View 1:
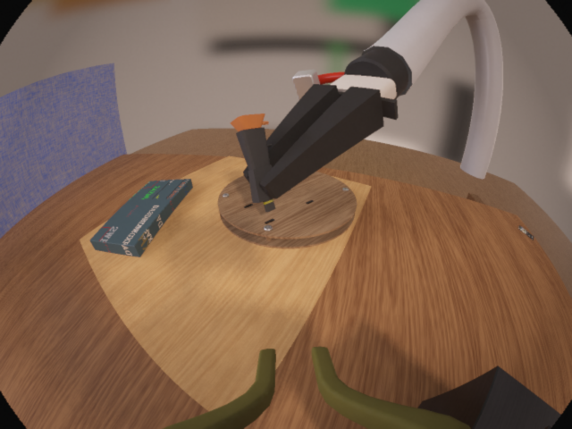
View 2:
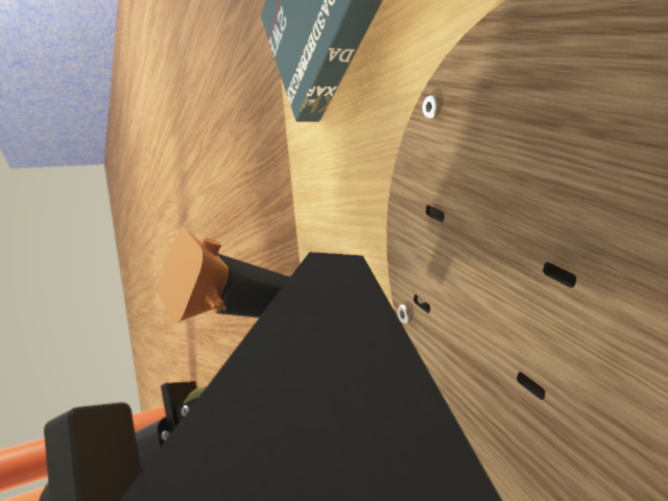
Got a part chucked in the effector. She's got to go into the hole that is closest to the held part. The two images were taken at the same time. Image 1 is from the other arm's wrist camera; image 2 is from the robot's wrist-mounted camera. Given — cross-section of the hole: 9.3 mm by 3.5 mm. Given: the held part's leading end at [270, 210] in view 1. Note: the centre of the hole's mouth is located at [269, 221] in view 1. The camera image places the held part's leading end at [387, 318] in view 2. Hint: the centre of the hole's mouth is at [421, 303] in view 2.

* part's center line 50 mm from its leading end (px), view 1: [254, 146]
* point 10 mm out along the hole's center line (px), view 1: [269, 210]
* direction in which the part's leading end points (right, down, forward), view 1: [0.23, 0.94, 0.27]
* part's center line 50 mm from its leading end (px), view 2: [255, 289]
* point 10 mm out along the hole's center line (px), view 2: [397, 309]
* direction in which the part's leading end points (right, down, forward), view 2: [0.78, 0.23, 0.59]
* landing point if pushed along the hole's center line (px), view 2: [418, 311]
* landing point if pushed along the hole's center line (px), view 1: [271, 223]
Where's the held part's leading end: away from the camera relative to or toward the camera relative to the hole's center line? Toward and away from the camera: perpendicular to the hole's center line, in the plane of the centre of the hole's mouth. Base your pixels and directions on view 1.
toward
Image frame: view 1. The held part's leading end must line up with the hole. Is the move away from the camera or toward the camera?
away
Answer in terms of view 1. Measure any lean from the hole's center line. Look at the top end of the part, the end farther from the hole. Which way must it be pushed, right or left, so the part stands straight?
Right
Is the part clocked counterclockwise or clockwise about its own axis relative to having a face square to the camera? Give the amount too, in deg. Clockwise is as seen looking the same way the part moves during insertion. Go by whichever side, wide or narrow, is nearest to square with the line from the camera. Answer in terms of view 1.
Unclear from this view: probably between 20° counterclockwise and 59° counterclockwise. A closer look or another angle would help.
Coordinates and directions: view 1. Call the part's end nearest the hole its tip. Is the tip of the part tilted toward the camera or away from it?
toward
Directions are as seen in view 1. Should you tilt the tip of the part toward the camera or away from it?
away
